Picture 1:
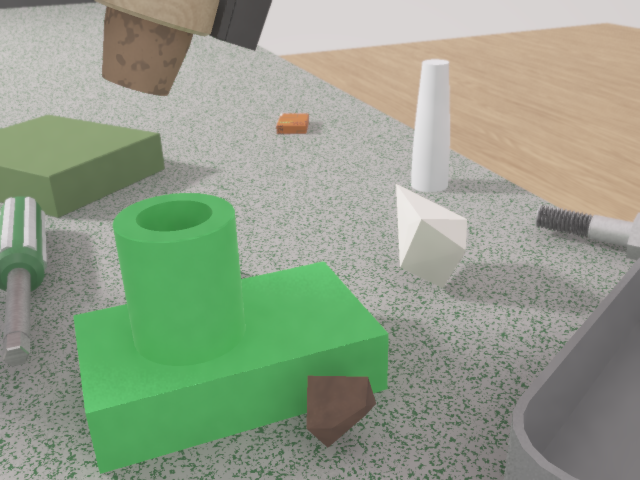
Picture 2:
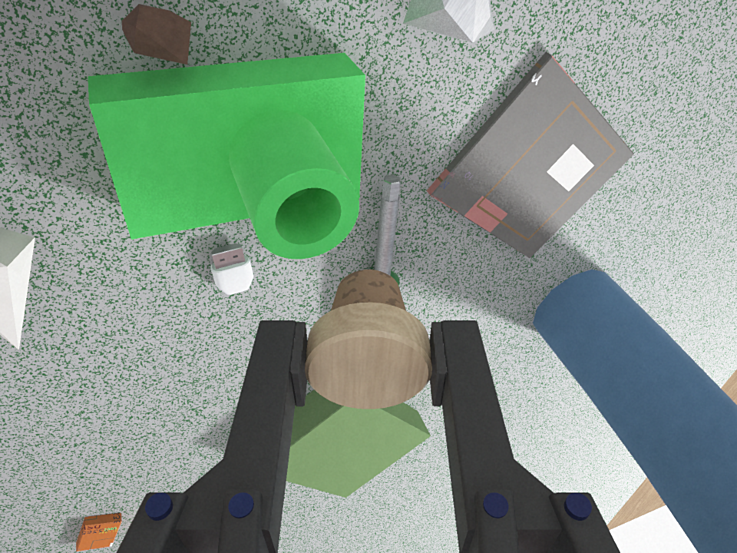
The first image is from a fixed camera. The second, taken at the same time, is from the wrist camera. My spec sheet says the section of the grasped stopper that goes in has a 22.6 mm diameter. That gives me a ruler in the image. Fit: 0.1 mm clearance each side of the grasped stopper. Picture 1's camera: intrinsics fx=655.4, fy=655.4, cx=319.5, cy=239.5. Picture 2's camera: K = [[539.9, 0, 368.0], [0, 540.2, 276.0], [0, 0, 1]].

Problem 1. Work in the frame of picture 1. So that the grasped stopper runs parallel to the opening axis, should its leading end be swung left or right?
right
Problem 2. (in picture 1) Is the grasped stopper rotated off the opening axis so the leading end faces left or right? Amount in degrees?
21° left
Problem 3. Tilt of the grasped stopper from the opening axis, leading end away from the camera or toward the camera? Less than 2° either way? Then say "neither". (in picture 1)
toward
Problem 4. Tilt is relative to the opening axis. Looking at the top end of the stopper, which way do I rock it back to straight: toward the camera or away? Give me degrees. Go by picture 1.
Toward the camera, 4°
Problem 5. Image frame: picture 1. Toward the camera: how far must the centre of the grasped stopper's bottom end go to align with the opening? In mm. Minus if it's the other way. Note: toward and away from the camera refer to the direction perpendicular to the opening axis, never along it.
-1
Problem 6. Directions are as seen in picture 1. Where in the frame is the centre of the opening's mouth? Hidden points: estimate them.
(174, 215)
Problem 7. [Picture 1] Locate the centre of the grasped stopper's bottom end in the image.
(135, 85)
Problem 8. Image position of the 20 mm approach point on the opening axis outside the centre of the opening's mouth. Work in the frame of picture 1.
(165, 151)
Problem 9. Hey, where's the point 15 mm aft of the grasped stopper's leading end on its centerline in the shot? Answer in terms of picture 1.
(148, 30)
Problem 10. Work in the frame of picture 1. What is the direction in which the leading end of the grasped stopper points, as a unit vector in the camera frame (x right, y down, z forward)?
[-0.31, 0.91, 0.28]
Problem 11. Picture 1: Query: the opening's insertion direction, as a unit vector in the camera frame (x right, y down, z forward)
[0.03, 0.90, 0.44]
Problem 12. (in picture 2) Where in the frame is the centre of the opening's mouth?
(308, 217)
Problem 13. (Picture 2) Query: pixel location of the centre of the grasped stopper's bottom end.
(368, 292)
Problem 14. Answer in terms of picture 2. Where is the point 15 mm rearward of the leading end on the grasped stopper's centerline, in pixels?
(368, 332)
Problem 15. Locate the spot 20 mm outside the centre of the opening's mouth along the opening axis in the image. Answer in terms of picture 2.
(327, 254)
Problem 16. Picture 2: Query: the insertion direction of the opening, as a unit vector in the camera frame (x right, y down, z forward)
[-0.37, -0.64, 0.67]
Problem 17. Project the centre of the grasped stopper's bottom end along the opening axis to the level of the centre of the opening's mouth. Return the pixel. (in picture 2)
(324, 214)
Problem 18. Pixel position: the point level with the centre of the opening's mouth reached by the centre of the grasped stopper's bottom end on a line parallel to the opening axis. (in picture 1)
(155, 218)
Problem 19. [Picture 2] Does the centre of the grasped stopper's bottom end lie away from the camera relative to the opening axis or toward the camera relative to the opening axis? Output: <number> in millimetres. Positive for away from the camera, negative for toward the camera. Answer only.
2
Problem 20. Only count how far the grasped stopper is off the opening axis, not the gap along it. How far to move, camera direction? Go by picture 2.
2 mm toward the camera.
